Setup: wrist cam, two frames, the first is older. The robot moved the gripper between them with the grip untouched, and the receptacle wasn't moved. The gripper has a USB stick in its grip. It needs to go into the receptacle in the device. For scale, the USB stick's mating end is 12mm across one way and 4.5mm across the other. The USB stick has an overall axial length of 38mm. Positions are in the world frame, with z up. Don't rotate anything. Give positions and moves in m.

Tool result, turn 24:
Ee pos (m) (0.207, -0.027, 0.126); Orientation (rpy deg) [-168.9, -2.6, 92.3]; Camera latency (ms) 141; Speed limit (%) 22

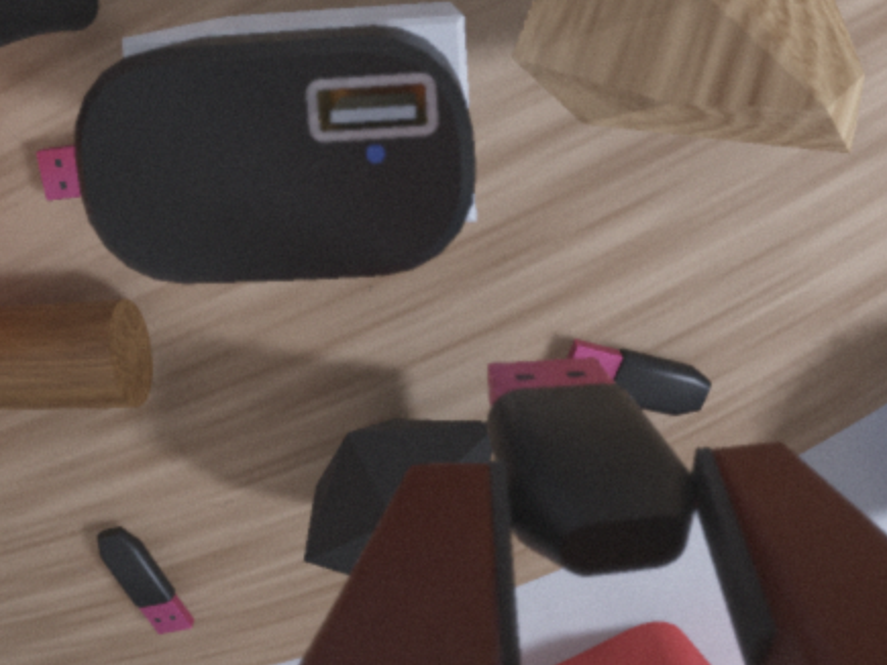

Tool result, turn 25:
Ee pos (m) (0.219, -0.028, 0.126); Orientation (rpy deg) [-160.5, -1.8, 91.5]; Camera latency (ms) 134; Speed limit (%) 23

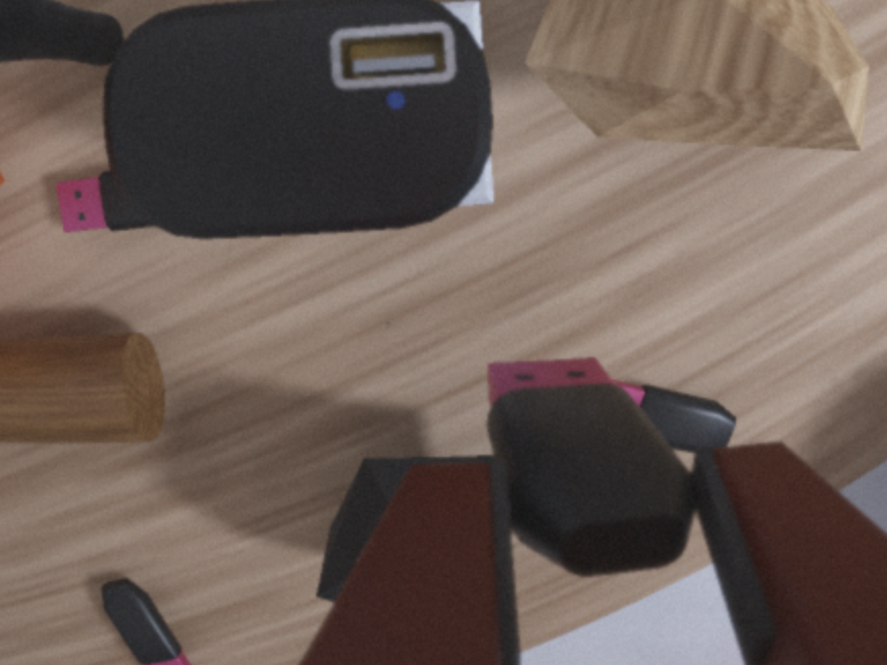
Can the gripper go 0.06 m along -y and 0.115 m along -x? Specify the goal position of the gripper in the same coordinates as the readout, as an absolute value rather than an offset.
(0.104, -0.088, 0.126)

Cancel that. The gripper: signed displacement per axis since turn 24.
(0.012, -0.001, 0.000)
